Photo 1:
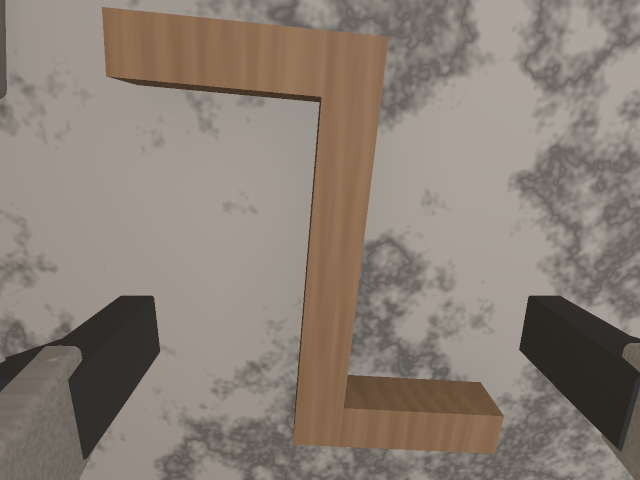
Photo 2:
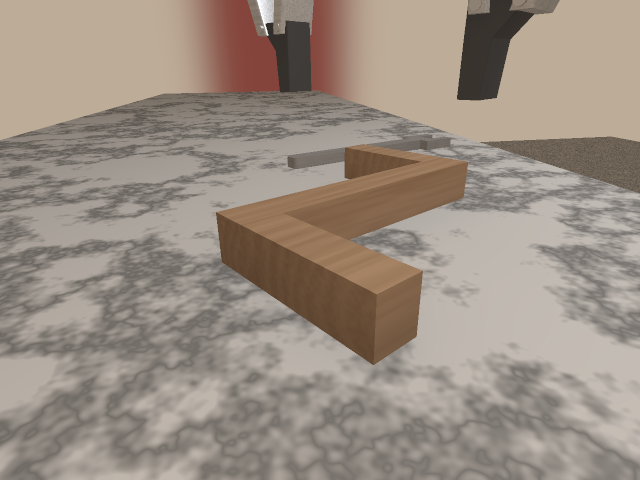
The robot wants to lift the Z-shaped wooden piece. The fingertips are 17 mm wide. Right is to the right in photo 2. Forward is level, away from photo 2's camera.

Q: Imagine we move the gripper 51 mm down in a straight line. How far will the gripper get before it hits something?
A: All the way
